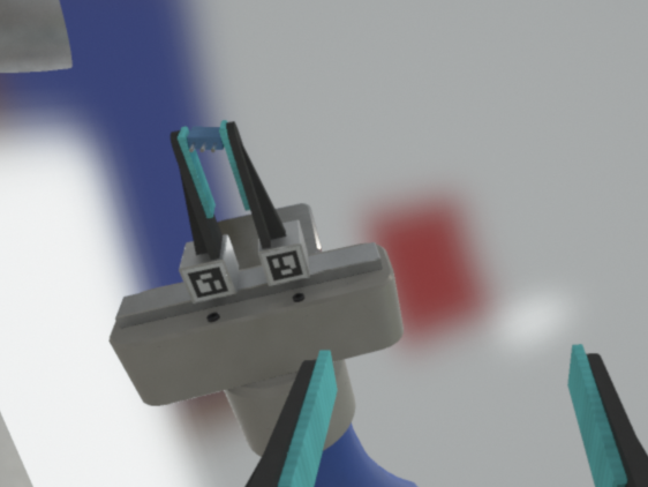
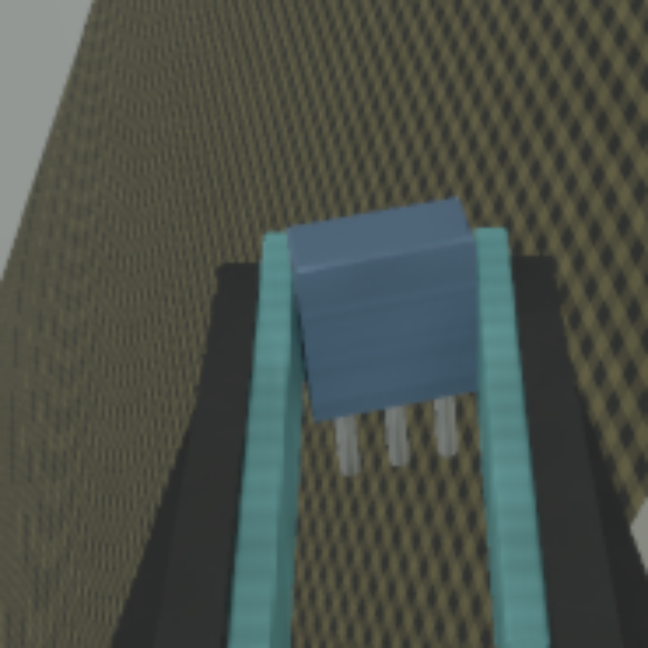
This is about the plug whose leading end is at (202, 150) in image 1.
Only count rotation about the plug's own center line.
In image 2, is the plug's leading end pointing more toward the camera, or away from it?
away

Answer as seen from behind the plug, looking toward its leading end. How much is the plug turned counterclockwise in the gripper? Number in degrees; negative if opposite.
11

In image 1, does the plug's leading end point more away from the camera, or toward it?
toward

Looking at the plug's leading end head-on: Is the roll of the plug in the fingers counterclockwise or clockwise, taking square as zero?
clockwise
